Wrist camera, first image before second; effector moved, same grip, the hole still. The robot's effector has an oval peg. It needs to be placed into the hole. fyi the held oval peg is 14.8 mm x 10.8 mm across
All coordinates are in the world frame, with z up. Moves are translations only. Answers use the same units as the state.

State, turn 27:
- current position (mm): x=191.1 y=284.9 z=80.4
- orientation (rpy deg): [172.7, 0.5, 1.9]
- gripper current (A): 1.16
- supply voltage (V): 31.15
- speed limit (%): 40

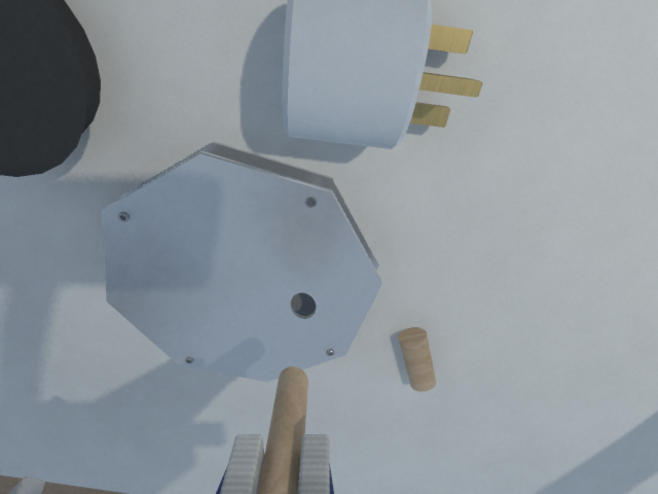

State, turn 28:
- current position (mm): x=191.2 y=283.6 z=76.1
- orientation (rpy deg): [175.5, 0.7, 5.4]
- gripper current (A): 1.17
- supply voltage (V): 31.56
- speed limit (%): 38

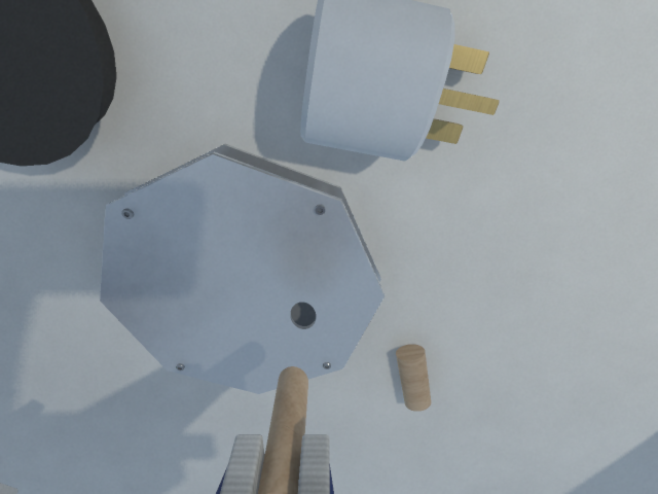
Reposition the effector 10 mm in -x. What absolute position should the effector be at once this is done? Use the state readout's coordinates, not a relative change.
x=181.2 y=283.6 z=76.1

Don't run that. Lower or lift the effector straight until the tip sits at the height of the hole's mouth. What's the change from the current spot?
x=0.0 y=0.0 z=-34.1
